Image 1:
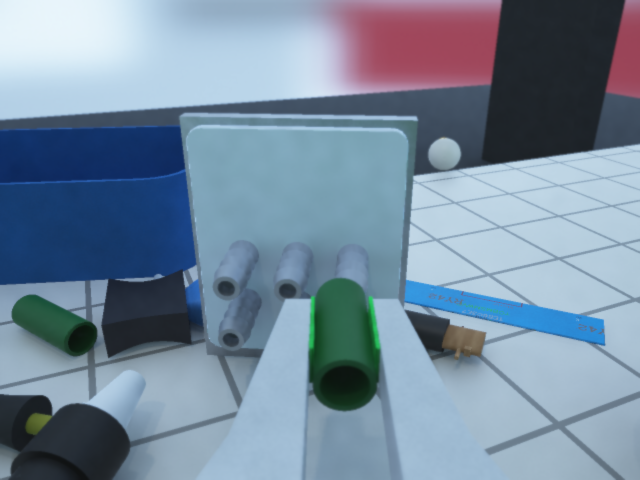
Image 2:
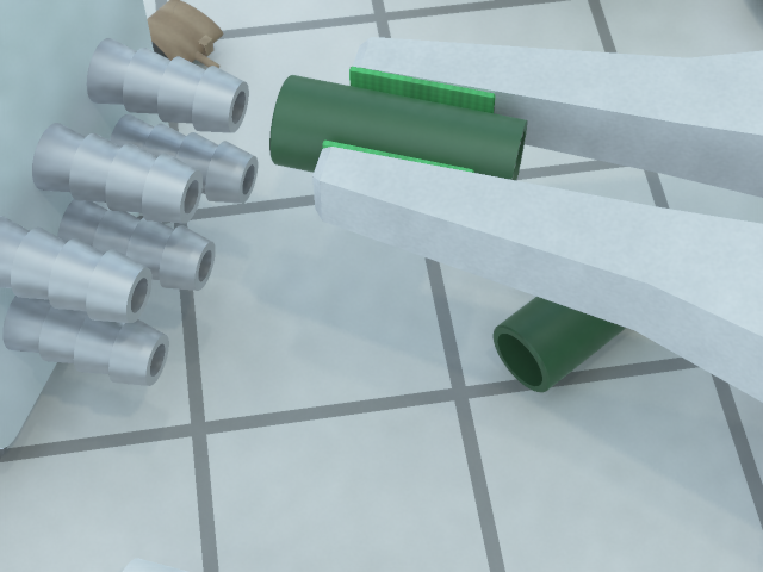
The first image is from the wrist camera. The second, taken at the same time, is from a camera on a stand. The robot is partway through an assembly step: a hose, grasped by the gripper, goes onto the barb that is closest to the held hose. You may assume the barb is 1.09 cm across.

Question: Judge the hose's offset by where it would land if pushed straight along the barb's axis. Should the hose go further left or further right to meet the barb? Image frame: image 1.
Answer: right
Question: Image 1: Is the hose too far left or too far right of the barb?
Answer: left
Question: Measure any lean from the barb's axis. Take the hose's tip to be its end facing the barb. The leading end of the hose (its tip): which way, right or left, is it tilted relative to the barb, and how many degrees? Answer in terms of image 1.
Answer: Left, 5°
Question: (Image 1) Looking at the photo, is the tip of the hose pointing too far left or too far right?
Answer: It's pointing too far left.
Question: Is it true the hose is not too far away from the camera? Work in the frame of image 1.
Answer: Yes
